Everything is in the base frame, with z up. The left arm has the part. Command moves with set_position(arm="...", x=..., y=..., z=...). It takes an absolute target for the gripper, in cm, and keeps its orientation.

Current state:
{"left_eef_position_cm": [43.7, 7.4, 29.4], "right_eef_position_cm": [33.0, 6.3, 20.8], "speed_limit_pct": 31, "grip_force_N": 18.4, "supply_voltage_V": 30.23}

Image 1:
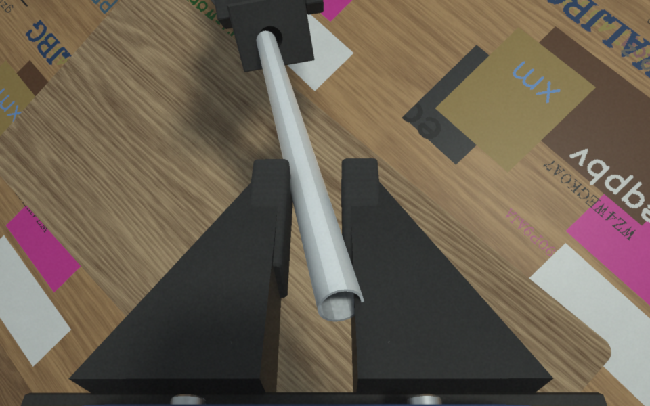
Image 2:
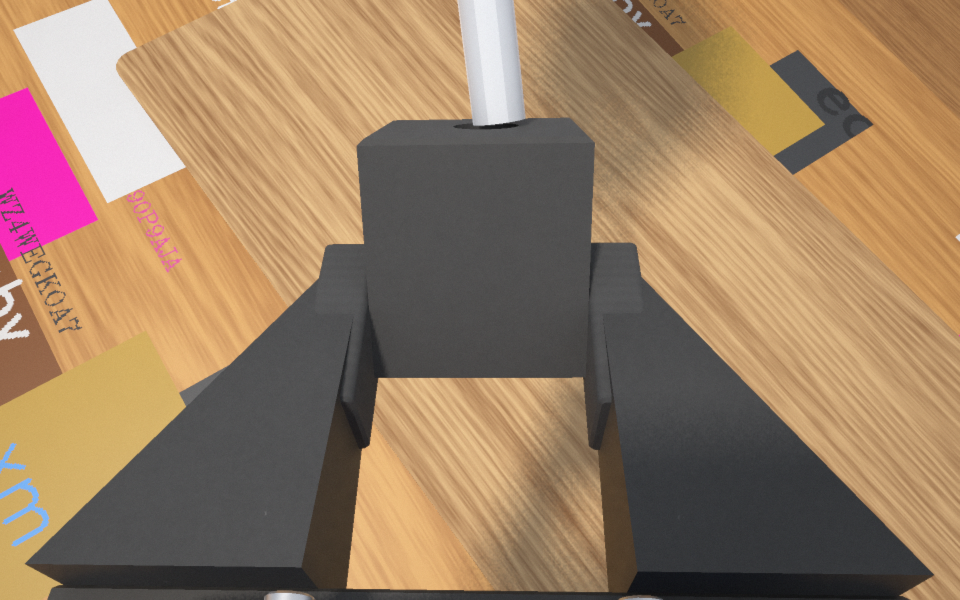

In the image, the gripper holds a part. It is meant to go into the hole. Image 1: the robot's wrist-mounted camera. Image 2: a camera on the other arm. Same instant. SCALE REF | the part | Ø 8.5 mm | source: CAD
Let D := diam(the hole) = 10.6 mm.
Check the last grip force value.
18.4 N
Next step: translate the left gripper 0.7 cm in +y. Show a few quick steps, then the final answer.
Now at [43.7, 7.4, 29.4]
Move by [0.0, 0.7, 0.0]
x: 43.7 + 0.0 = 43.7
y: 7.4 + 0.7 = 8.1
z: 29.4 + 0.0 = 29.4
Answer: set_position(arm="left", x=43.7, y=8.1, z=29.4)
